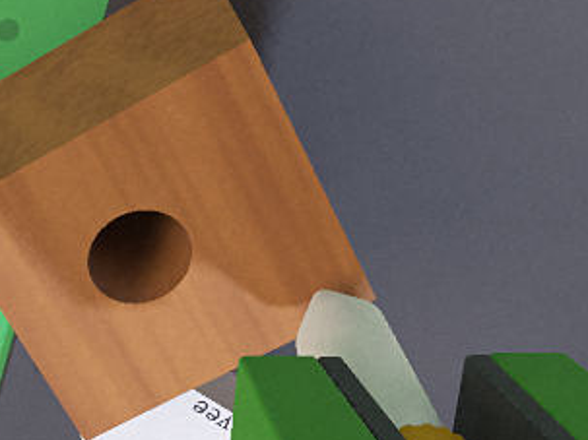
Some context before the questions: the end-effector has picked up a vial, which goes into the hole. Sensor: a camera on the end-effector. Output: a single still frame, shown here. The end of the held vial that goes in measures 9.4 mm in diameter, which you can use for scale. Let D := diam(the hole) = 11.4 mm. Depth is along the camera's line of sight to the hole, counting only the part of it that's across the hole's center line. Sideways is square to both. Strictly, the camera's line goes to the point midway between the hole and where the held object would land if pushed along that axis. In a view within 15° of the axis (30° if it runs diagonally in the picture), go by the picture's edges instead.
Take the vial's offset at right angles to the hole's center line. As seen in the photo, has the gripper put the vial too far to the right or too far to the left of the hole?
It has put it too far to the right.
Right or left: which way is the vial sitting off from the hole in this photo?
right
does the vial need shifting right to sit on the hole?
no
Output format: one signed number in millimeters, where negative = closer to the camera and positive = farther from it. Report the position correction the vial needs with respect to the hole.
-12.7
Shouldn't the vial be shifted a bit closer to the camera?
Yes
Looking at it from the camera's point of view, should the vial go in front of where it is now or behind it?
front
